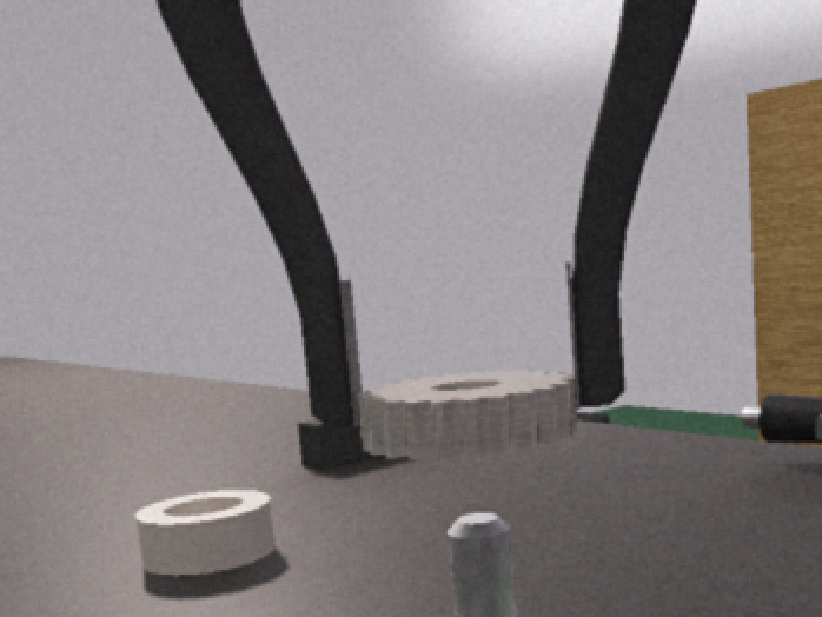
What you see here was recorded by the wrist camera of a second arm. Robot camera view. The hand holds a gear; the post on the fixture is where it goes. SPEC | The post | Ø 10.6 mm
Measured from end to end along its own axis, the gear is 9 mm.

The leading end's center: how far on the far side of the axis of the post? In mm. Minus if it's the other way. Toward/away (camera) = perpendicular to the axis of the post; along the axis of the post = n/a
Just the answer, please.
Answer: 0.0
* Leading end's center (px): (470, 436)
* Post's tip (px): (477, 518)
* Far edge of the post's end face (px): (477, 513)
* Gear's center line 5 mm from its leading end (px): (467, 407)
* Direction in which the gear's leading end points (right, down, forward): [0.08, 0.98, 0.18]
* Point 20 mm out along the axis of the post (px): (467, 401)
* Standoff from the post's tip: 14.0 mm
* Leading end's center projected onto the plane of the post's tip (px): (477, 518)
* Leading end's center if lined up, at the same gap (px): (470, 436)
